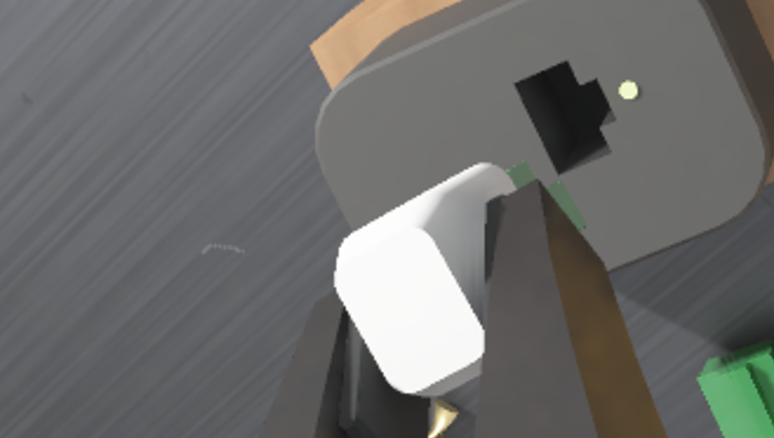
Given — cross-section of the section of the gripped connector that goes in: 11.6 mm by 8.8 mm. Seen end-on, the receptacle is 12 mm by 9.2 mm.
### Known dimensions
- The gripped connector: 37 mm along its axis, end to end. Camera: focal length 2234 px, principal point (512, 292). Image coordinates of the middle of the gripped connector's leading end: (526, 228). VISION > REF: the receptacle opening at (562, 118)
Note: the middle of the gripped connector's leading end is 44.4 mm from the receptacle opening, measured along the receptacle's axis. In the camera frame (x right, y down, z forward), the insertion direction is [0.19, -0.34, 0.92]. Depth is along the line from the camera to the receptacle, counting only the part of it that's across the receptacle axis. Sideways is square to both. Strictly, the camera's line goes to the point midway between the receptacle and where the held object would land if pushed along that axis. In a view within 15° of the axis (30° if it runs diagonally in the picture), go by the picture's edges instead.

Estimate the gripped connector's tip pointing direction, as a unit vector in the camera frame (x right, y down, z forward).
[0.26, -0.20, 0.94]
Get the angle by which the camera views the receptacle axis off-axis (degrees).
18°
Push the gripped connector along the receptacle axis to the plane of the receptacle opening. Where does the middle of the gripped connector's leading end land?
(598, 108)
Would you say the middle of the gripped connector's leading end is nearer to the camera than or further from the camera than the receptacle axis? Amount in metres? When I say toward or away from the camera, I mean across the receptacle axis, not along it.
nearer, 0.003 m
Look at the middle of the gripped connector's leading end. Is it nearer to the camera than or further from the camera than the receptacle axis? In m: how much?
nearer, 0.003 m
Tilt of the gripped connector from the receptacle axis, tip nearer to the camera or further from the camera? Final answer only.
further
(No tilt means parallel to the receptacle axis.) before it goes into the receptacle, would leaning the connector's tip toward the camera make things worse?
no
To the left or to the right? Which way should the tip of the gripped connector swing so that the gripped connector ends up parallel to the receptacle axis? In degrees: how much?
left, 7°
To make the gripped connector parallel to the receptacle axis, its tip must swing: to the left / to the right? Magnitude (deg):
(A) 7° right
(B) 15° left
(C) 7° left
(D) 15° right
C
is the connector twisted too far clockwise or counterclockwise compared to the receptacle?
counterclockwise
